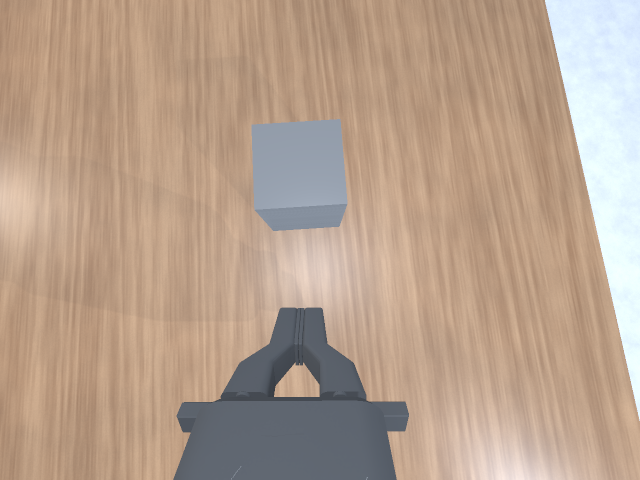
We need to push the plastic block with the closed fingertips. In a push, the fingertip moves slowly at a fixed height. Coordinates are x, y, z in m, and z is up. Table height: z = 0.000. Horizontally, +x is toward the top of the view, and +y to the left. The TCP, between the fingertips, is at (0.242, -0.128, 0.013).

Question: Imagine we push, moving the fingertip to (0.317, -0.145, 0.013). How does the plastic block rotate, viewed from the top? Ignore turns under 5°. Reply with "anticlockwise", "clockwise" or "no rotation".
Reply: anticlockwise

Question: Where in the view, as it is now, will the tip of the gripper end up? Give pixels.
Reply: (330, 186)

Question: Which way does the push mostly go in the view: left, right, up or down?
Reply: up

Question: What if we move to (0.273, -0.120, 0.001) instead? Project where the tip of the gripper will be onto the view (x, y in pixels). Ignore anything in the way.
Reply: (289, 263)

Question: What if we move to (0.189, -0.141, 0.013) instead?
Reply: (325, 423)

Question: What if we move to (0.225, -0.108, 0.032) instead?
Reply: (256, 359)
